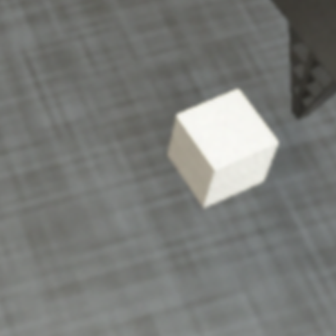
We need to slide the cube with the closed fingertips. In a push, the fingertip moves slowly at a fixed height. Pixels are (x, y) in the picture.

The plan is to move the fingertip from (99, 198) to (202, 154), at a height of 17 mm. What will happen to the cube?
It slides along with almost no turn.
